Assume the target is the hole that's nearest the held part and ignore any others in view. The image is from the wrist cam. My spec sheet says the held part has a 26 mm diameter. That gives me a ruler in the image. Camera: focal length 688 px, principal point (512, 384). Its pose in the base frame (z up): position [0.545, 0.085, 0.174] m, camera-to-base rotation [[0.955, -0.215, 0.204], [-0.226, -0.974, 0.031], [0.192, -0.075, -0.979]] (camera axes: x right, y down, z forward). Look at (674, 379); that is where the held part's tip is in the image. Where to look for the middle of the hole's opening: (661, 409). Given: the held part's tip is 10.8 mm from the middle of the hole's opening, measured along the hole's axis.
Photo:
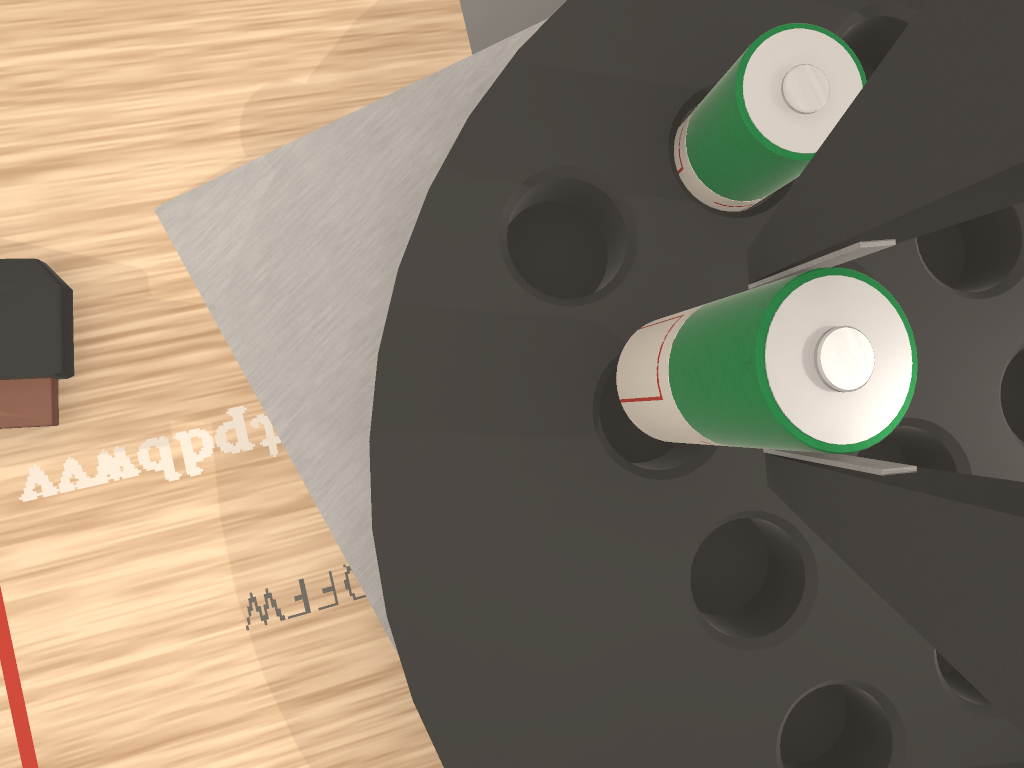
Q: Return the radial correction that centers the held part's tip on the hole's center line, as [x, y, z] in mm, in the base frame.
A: [-0.6, -6.3, -0.2]
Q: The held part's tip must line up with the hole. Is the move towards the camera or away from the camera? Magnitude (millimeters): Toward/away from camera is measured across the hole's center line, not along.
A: 0.6 mm away
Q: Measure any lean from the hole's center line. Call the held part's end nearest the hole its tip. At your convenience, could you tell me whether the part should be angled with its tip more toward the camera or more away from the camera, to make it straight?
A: Away
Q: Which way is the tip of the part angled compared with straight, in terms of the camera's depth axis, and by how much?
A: Toward the camera, 7°
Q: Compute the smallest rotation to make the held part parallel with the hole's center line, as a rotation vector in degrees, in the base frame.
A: [0, -8, 0]
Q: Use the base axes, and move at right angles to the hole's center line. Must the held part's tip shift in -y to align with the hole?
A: Yes
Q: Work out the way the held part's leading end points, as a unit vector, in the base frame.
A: [-0.03, 0.03, -1.00]
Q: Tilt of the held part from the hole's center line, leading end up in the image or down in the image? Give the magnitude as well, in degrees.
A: 1° down
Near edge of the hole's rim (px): (601, 411)
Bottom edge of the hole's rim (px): (663, 470)
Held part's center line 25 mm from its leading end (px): (740, 371)
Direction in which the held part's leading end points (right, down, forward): [-0.23, 0.05, 0.97]
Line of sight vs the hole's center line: 18°
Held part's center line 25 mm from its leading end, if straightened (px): (723, 374)
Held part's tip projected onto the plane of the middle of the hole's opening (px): (657, 381)
